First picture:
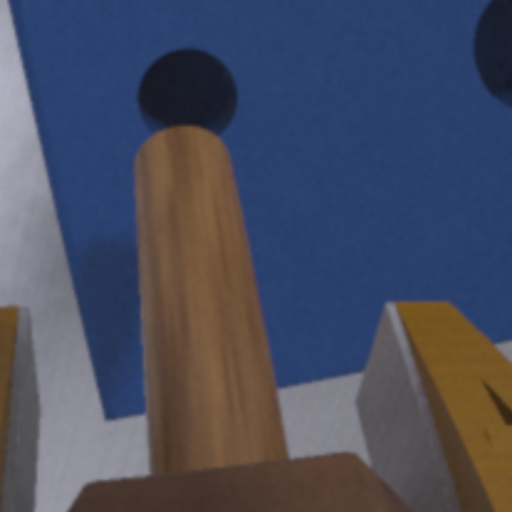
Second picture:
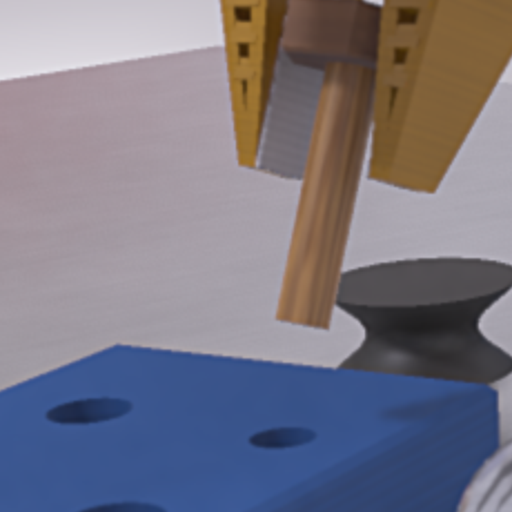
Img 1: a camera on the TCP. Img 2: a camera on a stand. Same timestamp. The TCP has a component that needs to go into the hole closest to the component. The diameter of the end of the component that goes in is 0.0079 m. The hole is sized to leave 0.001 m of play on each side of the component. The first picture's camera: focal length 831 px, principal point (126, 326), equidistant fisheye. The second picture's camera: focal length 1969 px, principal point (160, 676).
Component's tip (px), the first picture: (182, 167)
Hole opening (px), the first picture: (187, 98)
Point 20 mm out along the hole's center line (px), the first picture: (213, 132)
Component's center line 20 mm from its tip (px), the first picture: (205, 348)
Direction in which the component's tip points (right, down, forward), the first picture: [-0.02, -0.71, 0.71]
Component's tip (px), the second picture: (301, 324)
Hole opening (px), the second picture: (282, 437)
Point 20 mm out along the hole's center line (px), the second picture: (272, 300)
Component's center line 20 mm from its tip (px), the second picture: (331, 182)
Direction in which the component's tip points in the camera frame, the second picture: [-0.19, 0.97, 0.17]
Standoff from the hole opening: 16 mm
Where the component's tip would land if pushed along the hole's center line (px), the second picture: (309, 433)
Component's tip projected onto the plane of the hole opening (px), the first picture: (168, 133)
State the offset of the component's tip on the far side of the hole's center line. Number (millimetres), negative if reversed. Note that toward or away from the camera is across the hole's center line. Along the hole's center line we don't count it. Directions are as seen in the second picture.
1
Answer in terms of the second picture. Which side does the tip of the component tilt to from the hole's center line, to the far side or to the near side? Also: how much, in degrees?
15 degrees to the near side
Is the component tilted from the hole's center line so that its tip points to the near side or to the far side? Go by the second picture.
Near side
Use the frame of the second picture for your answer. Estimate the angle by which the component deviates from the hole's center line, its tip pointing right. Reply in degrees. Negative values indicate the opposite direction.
-16
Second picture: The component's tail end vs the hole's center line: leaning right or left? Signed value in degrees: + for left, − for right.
-16
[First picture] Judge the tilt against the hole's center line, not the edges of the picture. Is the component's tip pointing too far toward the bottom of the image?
No
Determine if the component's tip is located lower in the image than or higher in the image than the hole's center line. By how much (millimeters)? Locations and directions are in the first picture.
4 mm lower
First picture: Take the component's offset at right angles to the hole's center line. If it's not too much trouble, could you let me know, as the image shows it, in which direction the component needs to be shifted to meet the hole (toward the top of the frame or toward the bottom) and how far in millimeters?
Toward the top of the frame, 4 mm
